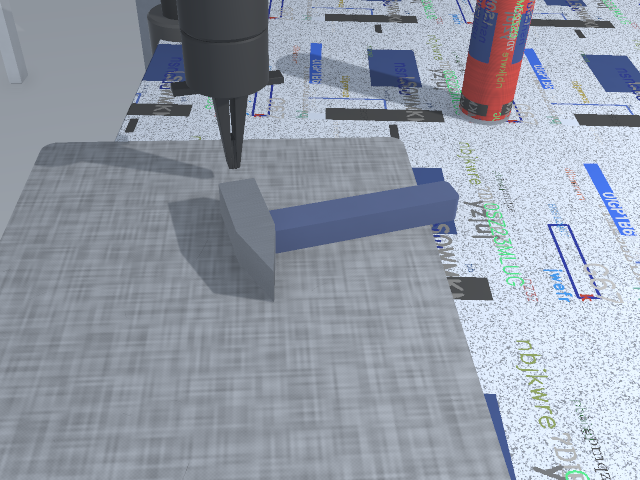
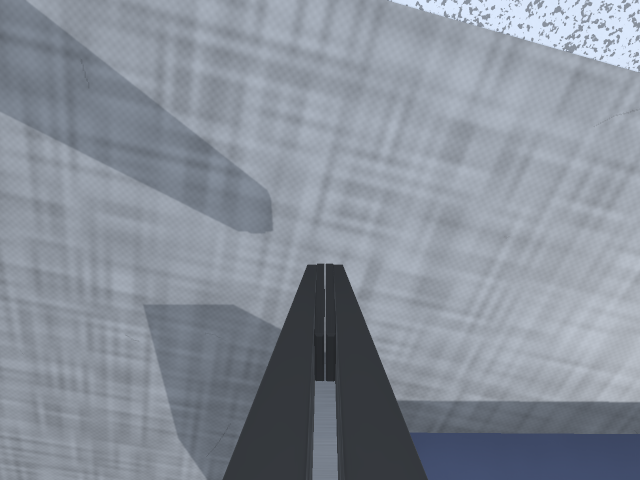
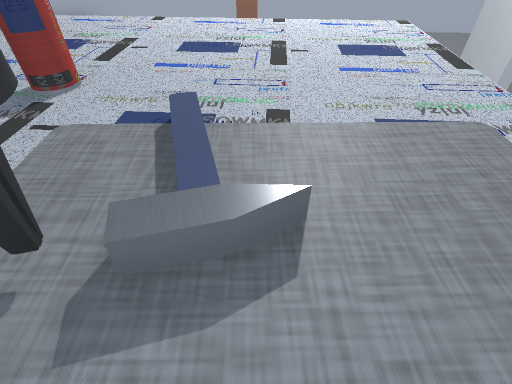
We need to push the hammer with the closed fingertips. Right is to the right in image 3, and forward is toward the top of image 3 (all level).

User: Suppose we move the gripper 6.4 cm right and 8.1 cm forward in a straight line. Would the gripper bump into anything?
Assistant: Yes.
